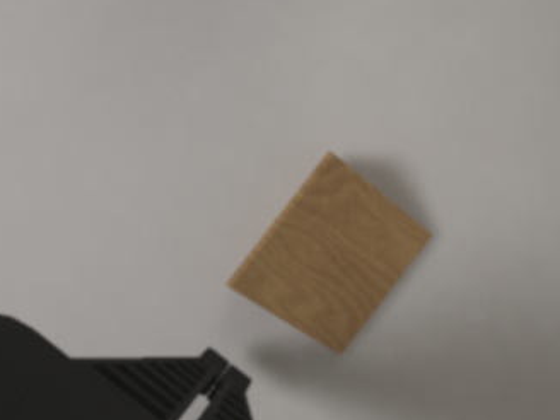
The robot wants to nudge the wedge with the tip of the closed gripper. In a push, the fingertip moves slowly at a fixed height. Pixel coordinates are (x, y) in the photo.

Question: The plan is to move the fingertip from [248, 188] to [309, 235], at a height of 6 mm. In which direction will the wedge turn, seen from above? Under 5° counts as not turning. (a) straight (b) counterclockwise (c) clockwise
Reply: a
